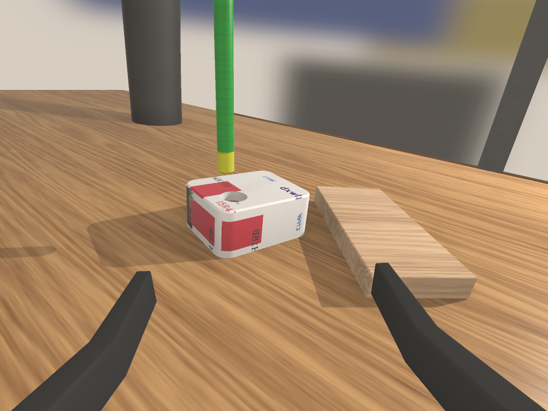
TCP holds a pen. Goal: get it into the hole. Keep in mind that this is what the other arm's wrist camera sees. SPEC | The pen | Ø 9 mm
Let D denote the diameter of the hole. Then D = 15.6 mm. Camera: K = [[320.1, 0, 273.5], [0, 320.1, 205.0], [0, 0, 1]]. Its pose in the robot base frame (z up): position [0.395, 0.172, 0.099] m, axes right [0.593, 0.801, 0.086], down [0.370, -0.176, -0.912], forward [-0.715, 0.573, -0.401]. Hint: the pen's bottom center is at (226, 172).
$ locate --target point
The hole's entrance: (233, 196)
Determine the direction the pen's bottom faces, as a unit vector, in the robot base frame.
[0.04, 0.03, -1.00]
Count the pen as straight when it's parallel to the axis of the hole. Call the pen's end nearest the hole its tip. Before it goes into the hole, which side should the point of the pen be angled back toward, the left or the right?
It should be angled back toward the left.
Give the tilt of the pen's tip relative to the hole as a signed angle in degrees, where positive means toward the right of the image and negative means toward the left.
+2.4°
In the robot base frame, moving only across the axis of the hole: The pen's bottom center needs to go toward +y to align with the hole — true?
Yes
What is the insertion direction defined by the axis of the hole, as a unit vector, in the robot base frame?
[0.00, 0.00, -1.00]
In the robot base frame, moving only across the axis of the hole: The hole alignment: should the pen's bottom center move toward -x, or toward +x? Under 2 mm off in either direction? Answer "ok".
ok
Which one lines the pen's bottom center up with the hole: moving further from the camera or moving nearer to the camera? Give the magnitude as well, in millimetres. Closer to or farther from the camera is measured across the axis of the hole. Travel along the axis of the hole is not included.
Further, 1.9 mm
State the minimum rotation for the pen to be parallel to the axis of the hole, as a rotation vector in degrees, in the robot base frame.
[-1, 2, 0]
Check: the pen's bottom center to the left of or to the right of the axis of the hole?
Left
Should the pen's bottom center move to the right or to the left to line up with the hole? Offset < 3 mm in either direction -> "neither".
Right
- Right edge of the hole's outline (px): (247, 196)
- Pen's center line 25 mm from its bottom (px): (225, 125)
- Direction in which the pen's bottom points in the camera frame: [-0.04, 0.92, 0.39]
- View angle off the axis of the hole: 67.5°
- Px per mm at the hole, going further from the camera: 0.7
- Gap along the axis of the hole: 15.0 mm
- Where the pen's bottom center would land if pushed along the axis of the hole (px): (225, 197)
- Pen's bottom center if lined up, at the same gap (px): (234, 171)
